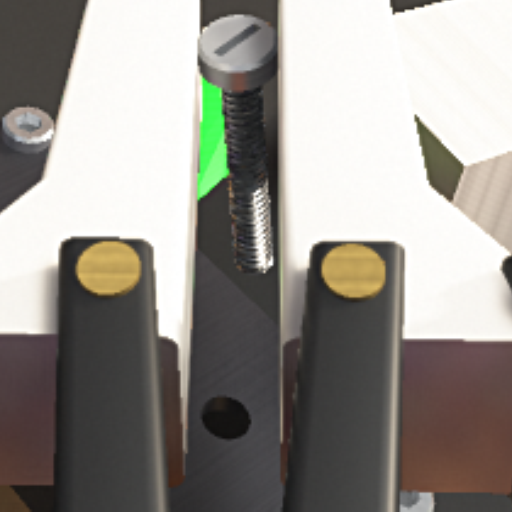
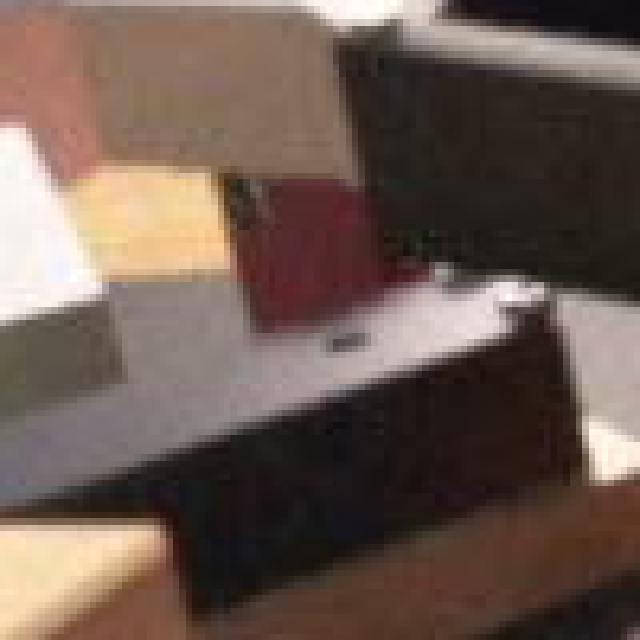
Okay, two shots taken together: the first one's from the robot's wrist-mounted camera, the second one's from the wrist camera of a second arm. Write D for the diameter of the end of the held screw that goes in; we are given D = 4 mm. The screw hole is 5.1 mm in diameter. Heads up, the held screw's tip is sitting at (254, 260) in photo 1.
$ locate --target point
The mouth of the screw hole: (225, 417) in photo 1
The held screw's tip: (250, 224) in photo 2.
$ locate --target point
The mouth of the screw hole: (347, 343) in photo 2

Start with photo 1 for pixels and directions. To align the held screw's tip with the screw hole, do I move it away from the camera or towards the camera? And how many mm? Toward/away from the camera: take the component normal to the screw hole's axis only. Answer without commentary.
7.2 mm towards
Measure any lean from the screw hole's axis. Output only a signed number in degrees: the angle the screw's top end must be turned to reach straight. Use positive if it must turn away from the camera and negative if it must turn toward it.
6.7
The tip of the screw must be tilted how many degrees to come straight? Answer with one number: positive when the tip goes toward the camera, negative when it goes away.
+6.7°
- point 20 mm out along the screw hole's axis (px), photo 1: (266, 275)
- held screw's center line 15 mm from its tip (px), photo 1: (245, 152)
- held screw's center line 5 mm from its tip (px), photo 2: (237, 184)
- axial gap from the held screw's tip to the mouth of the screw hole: 14.3 mm
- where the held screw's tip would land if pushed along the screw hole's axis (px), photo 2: (283, 350)
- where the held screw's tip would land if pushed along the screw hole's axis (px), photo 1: (226, 358)
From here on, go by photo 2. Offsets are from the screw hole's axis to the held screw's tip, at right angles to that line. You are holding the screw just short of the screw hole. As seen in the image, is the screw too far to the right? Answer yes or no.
No
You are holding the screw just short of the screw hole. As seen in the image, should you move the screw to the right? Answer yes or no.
Yes
